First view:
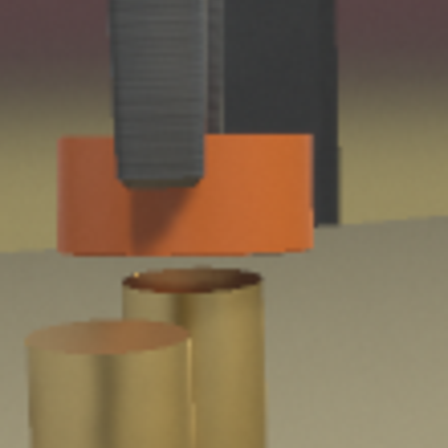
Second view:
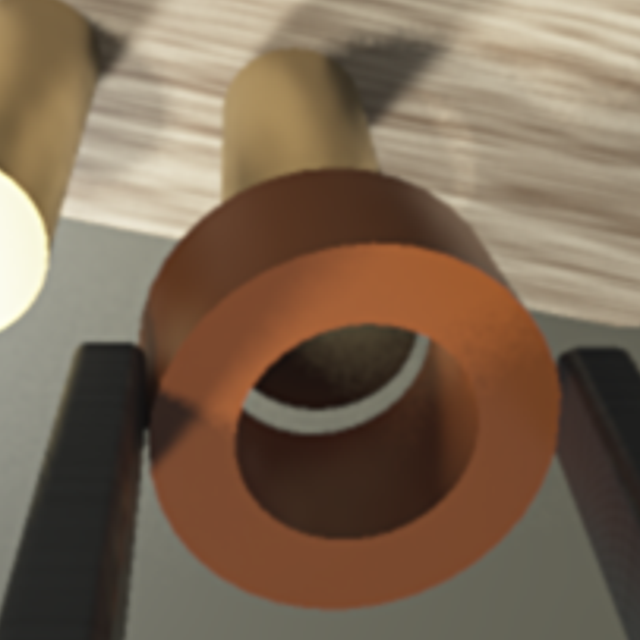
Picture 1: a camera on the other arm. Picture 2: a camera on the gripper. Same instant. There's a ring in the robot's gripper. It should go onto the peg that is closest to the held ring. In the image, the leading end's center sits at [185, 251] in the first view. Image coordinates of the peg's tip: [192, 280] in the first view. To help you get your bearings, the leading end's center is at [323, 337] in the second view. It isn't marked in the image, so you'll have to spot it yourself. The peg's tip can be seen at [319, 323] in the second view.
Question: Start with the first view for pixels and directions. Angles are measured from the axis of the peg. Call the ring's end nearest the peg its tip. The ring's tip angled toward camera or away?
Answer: toward
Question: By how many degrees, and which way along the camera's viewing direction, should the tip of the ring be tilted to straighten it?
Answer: 7° away from the camera
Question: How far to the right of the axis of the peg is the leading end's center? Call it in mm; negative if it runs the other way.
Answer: -1.0
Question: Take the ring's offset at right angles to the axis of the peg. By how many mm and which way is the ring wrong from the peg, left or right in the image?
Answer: 1.0 mm left
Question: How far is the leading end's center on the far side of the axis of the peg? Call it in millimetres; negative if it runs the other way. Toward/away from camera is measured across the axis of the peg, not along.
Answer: 0.2
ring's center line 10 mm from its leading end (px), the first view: [184, 190]
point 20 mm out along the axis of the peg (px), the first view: [188, 159]
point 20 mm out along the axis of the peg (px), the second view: [331, 421]
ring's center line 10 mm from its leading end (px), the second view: [340, 385]
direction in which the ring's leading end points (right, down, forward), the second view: [-0.12, -0.27, 0.95]
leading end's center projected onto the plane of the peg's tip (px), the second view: [320, 315]
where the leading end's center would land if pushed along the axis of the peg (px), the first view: [186, 280]
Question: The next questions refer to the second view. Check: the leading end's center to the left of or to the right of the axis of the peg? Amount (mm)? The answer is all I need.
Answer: right, 0.3 mm
